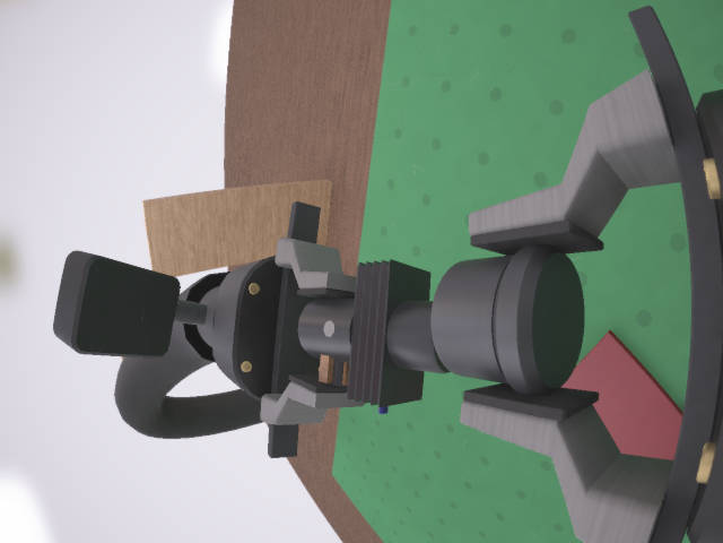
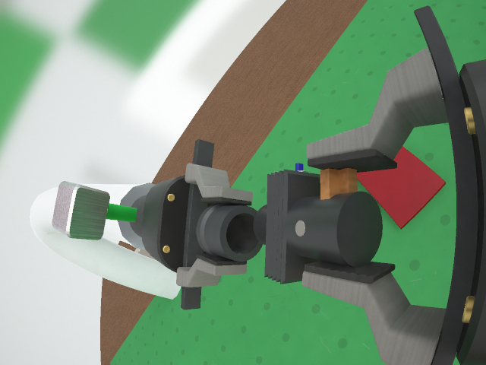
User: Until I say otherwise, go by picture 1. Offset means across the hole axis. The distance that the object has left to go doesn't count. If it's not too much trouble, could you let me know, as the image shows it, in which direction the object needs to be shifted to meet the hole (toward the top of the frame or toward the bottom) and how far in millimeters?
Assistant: Toward the top of the frame, 5.3 mm

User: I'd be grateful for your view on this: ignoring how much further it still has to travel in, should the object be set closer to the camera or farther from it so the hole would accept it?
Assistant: closer

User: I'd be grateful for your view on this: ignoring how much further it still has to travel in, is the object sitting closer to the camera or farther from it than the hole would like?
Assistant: farther

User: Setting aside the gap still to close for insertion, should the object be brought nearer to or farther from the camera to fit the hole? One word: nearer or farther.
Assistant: nearer

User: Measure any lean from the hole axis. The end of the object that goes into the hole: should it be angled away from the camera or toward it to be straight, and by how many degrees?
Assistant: Toward the camera, 13°
